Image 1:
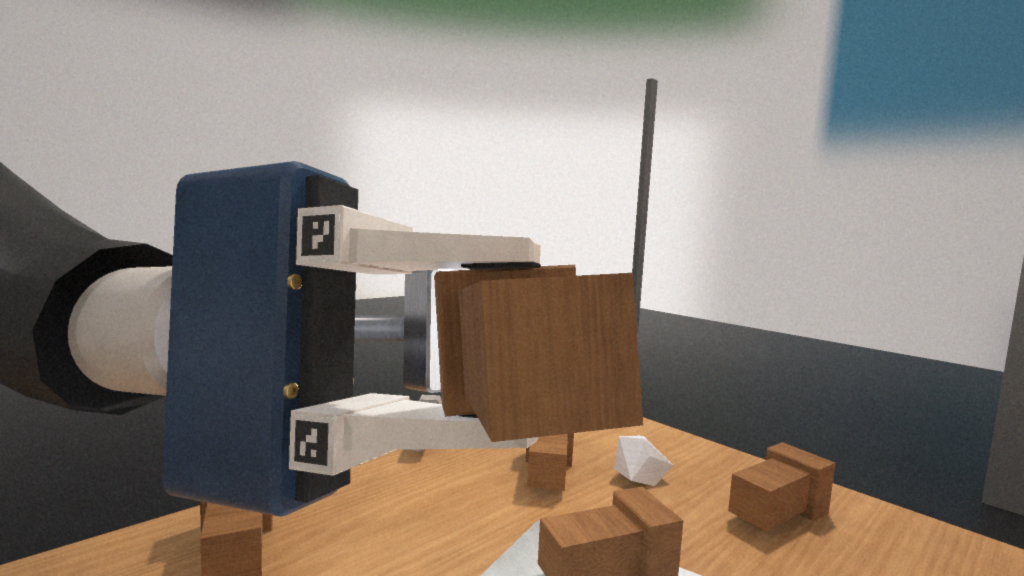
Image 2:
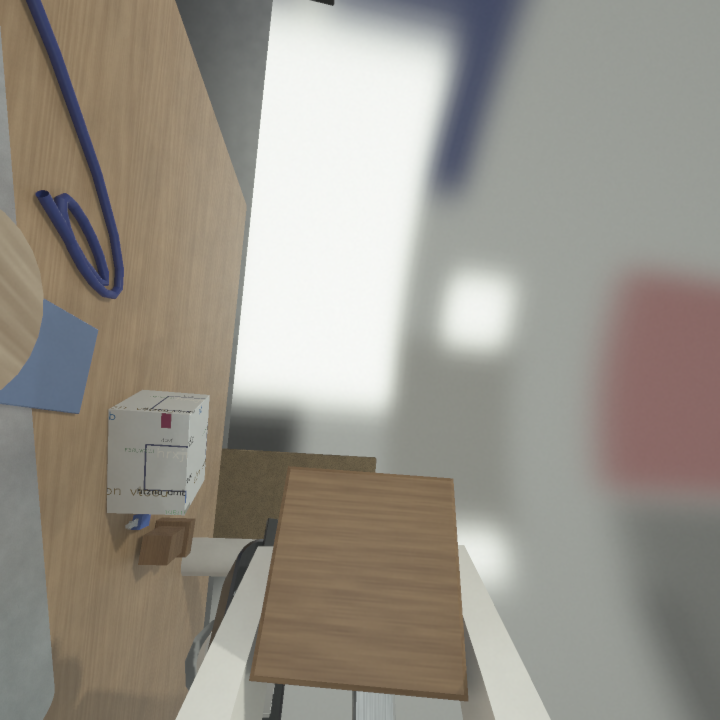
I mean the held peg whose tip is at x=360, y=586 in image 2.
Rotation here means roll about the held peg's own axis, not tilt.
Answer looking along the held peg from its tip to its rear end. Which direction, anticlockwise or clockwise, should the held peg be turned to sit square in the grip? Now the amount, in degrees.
4 degrees clockwise
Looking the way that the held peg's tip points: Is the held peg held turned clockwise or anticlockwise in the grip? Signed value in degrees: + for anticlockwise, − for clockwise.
-4
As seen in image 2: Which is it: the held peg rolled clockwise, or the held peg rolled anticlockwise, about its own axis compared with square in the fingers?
clockwise
